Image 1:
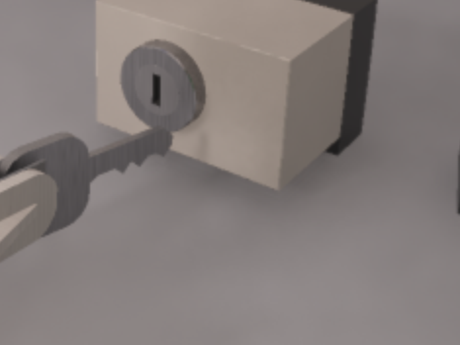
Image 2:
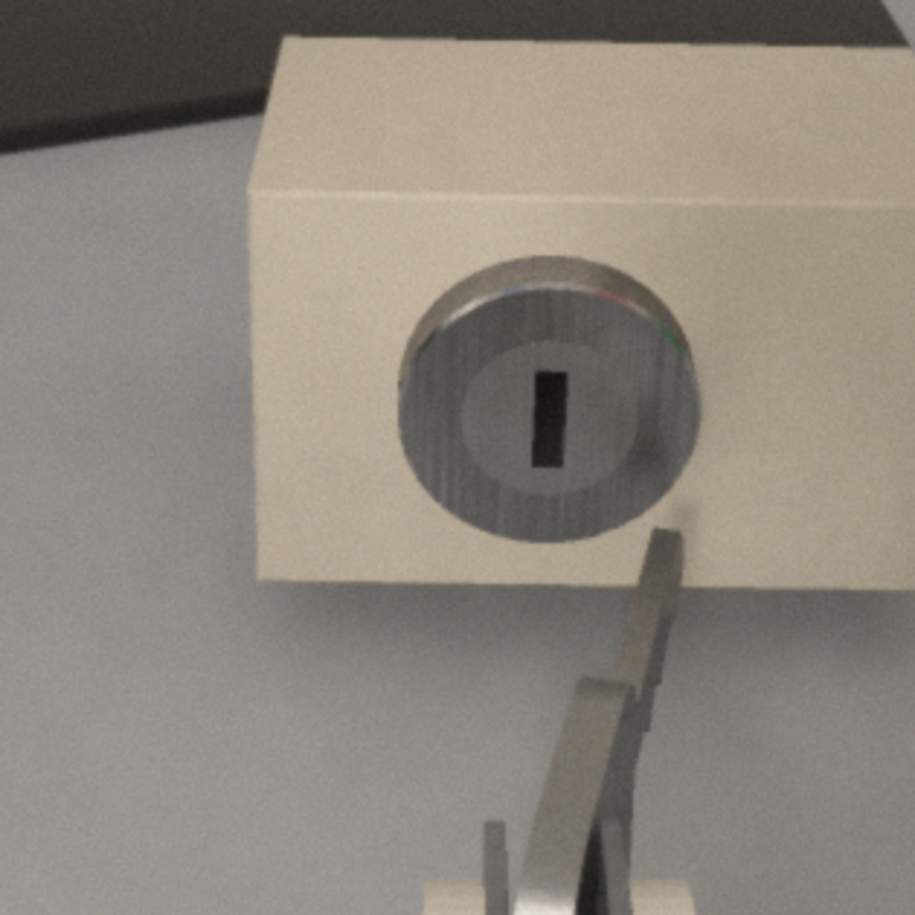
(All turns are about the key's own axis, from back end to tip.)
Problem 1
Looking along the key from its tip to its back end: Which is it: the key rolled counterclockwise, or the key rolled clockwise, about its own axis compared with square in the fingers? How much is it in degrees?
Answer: counterclockwise, 0.1 degrees

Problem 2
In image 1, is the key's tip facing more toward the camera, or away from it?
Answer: away
